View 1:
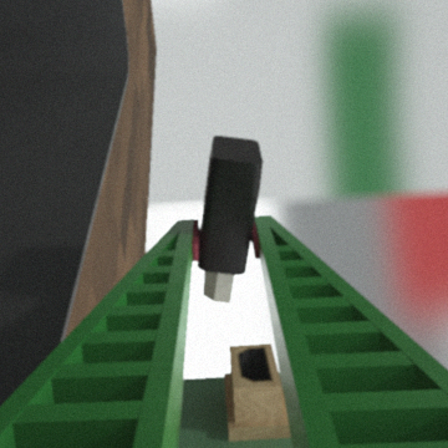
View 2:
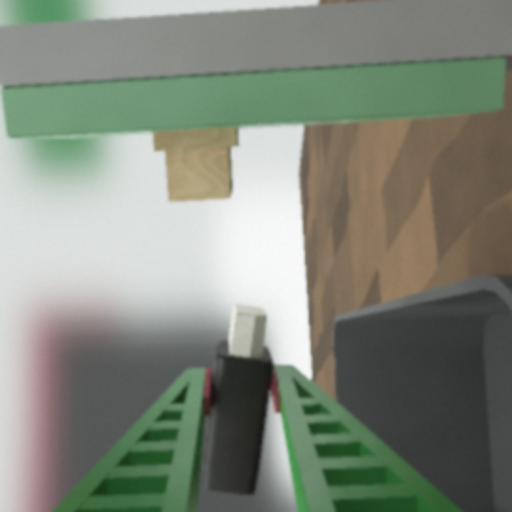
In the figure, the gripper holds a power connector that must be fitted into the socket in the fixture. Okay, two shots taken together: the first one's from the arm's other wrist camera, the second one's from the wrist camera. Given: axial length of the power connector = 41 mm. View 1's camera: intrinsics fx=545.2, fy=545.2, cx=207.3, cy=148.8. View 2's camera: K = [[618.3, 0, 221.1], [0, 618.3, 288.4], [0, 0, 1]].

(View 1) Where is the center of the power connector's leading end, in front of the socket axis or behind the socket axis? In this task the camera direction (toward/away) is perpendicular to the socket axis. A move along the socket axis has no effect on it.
in front
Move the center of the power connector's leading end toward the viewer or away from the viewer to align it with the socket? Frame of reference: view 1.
away
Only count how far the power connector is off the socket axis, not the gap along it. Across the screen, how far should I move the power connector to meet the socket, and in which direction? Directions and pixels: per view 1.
9.7 mm to the right
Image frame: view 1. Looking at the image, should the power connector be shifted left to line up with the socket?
No
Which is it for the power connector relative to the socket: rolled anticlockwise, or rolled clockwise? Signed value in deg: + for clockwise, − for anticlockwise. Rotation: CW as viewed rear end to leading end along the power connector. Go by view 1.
2.0
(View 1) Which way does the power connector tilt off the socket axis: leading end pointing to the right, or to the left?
left
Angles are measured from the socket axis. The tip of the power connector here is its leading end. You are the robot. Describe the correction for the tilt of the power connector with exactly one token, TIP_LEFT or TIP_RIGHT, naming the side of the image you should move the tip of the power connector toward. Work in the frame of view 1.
TIP_RIGHT
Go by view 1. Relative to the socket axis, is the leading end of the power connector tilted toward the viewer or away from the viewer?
away
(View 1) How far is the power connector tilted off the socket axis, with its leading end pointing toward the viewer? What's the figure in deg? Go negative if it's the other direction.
-7.6
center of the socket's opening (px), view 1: (253, 364)
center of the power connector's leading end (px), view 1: (216, 286)
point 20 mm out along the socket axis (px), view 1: (251, 302)
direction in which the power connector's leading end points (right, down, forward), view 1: [-0.12, 0.94, 0.32]
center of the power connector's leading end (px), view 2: (250, 309)
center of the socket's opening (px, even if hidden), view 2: (203, 196)
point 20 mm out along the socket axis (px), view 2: (208, 279)
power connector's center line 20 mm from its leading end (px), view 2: (239, 391)
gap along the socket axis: 27.1 mm
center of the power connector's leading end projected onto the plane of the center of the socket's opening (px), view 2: (245, 195)
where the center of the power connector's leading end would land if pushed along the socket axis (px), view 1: (221, 372)
